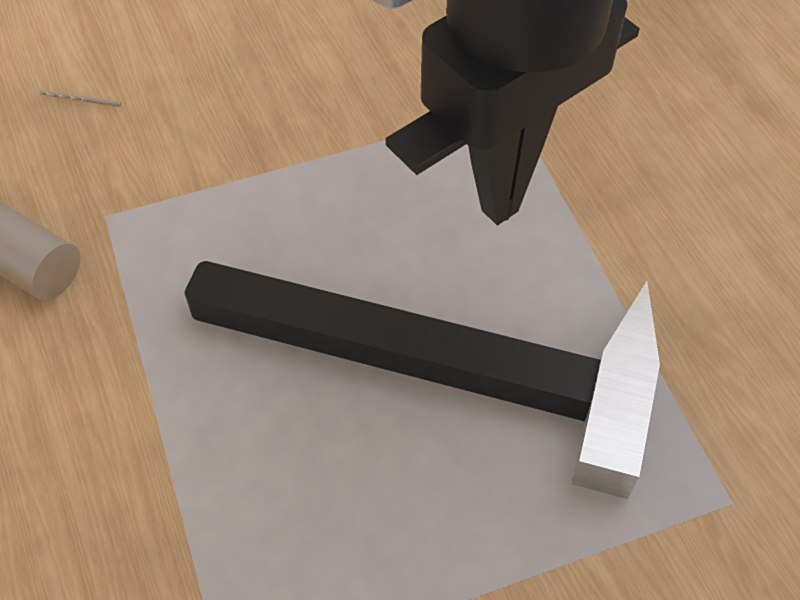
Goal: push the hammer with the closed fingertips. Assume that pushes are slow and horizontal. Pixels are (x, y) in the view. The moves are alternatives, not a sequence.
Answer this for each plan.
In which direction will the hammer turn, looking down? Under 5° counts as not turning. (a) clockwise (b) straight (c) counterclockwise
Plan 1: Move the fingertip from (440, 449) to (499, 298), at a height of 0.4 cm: a
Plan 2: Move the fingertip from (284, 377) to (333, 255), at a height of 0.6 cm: a
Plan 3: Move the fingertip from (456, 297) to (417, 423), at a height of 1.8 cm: c
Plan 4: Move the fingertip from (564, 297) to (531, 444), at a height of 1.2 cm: c
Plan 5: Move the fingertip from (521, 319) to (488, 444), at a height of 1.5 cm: c
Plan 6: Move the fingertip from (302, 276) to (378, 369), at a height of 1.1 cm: c
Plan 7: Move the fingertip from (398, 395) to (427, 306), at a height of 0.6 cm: a
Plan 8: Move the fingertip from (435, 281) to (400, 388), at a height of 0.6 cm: c
